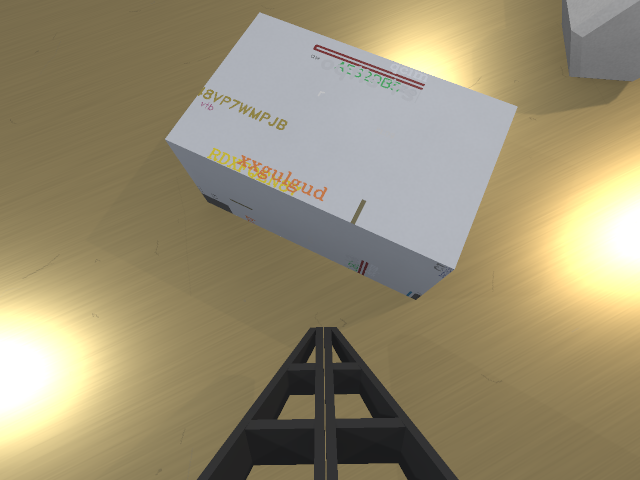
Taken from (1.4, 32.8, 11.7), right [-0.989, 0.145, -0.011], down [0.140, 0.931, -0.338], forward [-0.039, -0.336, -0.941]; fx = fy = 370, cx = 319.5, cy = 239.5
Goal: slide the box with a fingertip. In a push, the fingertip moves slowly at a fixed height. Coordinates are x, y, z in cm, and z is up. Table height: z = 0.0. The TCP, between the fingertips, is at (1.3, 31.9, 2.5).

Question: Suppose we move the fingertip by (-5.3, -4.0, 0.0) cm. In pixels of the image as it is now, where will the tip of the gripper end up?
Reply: (487, 162)

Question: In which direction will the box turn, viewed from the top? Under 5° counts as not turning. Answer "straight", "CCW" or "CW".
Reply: CCW
